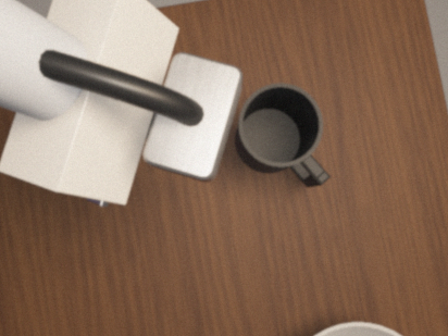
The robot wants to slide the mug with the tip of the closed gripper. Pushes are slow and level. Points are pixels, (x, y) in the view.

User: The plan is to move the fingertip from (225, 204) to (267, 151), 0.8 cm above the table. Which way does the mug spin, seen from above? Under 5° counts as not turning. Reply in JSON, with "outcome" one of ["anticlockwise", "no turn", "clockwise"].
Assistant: {"outcome": "no turn"}
